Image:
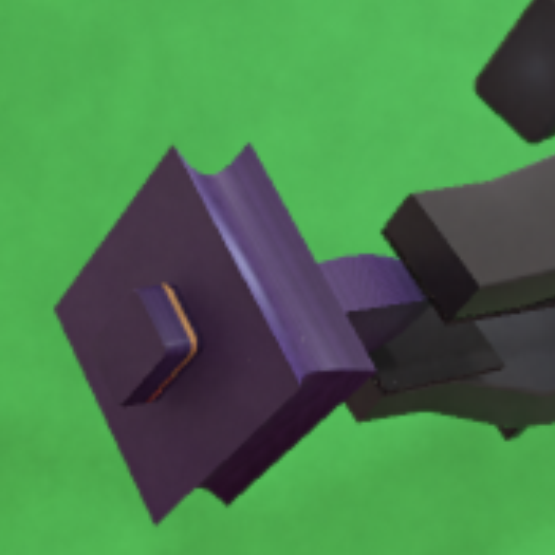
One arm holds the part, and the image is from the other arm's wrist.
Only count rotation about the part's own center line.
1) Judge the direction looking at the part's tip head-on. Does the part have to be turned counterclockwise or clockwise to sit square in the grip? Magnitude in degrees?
Counterclockwise, 6°
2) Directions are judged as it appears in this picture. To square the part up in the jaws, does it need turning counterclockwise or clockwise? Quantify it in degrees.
Counterclockwise, 6°
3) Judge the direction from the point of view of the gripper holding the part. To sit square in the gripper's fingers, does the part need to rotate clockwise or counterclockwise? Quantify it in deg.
Clockwise, 6°
